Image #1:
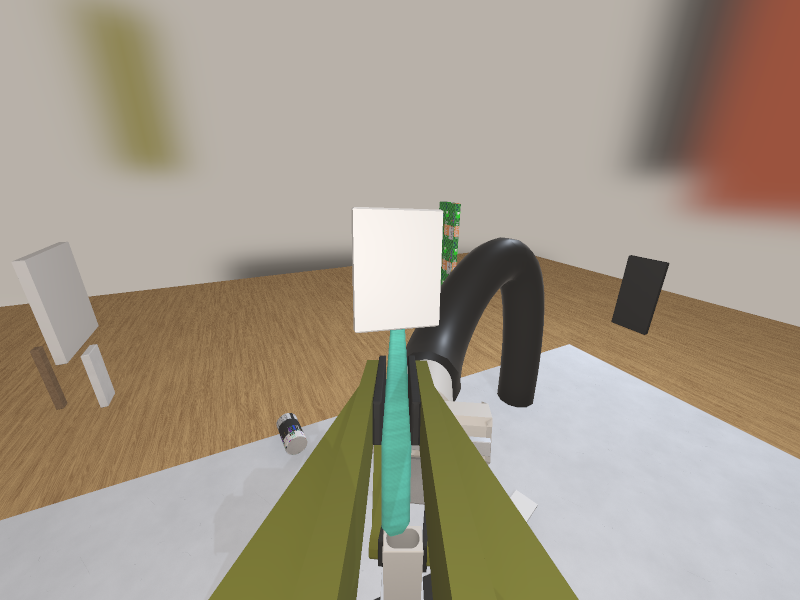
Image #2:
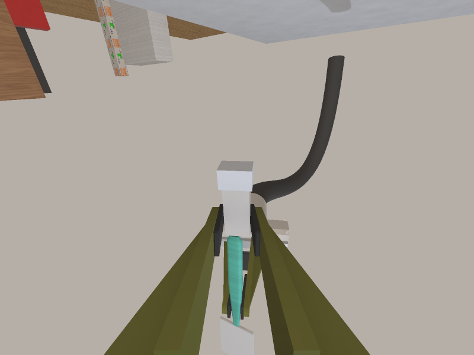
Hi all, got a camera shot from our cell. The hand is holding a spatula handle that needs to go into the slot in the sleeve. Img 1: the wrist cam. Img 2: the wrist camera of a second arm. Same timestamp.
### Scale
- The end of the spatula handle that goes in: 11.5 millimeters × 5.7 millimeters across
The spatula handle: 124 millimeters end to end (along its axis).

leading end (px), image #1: [395, 531]
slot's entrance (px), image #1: [402, 538]
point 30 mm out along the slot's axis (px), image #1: [403, 486]
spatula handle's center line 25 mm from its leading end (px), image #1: [396, 476]
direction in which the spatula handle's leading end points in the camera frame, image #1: [-0.01, 0.98, 0.21]
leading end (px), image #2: [234, 235]
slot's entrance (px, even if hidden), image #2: [238, 231]
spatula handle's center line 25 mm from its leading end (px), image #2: [235, 265]
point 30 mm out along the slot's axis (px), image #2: [239, 261]
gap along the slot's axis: 0.004 m
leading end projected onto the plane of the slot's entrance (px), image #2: [234, 230]
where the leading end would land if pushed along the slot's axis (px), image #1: [395, 538]

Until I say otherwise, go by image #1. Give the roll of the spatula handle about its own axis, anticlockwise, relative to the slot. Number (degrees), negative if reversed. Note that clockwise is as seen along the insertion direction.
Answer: 18.0

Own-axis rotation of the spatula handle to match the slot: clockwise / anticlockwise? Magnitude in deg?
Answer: 18.0° clockwise

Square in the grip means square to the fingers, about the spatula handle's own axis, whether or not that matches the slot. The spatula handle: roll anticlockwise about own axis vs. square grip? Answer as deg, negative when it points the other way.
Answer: 18.0

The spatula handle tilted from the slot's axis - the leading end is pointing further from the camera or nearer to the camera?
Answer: nearer

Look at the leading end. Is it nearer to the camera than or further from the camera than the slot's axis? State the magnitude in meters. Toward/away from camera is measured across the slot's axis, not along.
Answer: 0.000 m

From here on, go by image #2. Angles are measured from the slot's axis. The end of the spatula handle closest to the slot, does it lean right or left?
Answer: It leans right.

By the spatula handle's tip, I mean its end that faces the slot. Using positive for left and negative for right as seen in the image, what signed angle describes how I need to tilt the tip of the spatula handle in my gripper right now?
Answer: 1.6°
